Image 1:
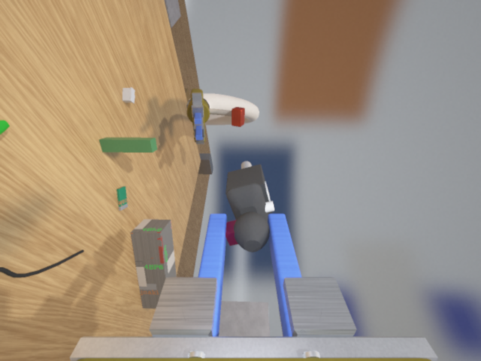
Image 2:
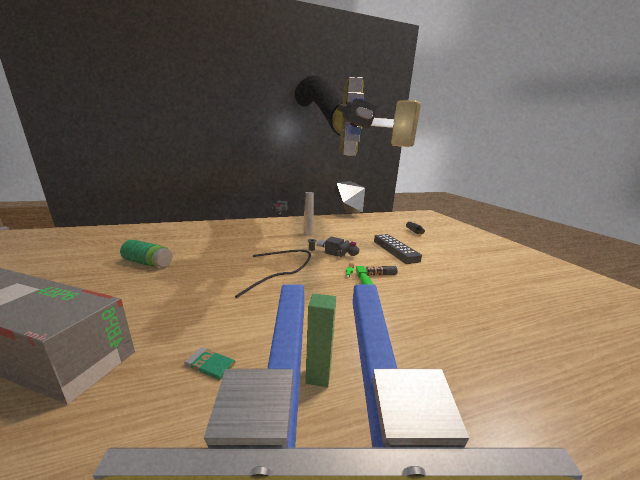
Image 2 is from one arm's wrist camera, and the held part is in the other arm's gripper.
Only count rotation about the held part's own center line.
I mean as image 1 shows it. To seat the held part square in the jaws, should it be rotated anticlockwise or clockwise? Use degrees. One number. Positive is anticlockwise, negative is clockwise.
-16.1
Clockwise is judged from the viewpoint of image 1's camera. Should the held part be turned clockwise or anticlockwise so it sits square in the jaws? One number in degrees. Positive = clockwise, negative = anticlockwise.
16.1
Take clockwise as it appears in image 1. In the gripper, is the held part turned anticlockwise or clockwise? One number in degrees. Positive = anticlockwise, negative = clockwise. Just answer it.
16.1
